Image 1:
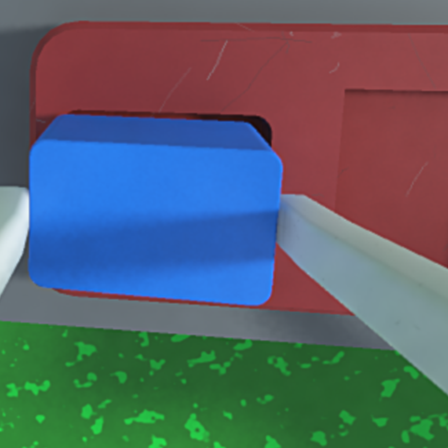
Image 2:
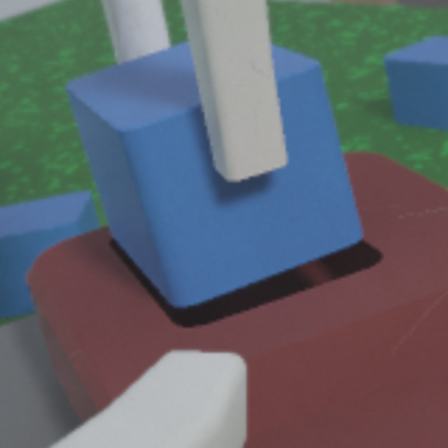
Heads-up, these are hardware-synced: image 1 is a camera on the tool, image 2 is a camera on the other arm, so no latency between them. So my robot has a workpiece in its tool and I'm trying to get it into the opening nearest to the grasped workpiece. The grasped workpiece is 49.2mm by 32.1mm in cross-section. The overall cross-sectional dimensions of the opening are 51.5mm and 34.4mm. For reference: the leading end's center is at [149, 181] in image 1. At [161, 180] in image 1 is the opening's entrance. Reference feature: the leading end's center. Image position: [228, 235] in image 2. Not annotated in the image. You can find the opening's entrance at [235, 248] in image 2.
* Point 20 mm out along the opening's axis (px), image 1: [166, 204]
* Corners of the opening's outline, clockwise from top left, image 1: [60, 109], [273, 115], [264, 252], [58, 240]
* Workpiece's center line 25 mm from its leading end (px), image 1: [149, 216]
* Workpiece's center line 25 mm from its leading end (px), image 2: [187, 95]
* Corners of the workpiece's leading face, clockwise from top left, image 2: [108, 232], [269, 174], [370, 239], [177, 313]
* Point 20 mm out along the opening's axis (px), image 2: [208, 134]
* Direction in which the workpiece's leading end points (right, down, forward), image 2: [0.23, 0.92, 0.33]
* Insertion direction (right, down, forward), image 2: [0.18, 0.92, 0.34]
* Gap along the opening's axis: 1.3 mm
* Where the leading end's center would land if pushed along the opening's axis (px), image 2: [230, 243]
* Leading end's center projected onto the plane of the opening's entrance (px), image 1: [149, 179]
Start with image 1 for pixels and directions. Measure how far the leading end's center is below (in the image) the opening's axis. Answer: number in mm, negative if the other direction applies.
-0.1
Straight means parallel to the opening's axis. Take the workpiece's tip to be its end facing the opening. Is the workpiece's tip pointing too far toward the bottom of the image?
No
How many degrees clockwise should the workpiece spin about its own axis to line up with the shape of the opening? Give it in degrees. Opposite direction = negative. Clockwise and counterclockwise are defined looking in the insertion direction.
0
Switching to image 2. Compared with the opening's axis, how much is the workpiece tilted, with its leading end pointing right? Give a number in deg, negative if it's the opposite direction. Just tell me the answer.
3
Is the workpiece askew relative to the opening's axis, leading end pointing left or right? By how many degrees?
Right, 3 degrees
